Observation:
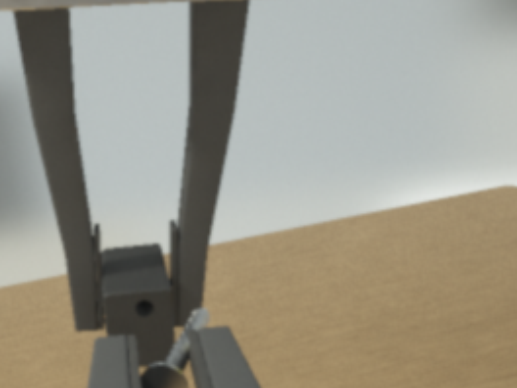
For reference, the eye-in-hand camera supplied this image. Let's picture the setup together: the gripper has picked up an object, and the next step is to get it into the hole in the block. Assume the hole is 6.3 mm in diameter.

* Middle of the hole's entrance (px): (144, 308)
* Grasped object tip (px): (205, 309)
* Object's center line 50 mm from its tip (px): (171, 371)
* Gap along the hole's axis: 18.8 mm
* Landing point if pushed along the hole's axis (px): (197, 285)

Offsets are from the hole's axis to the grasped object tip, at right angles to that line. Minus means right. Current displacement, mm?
-18.8 mm

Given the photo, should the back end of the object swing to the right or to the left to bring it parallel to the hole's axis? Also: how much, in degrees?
Right, 15°

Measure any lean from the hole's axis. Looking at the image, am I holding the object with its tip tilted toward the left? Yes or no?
No

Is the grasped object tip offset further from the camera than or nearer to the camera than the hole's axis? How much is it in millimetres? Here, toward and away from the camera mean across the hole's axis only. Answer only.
Nearer, 4.1 mm

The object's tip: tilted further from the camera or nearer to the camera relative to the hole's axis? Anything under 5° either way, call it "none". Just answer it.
Further

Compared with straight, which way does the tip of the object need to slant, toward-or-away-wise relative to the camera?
Toward the camera
